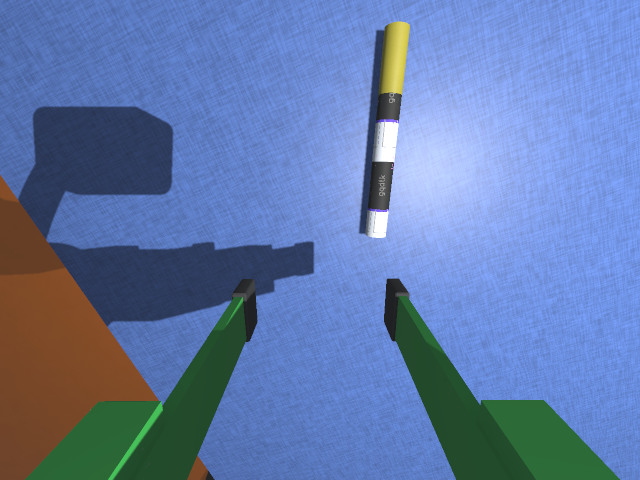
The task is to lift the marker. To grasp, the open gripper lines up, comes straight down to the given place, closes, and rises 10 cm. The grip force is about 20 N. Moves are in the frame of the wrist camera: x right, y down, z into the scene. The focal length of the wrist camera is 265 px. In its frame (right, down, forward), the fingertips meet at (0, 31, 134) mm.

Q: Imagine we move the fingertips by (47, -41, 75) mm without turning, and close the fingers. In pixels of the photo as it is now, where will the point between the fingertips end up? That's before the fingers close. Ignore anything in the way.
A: (379, 227)

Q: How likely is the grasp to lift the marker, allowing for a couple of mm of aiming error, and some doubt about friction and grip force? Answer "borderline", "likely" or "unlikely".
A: likely
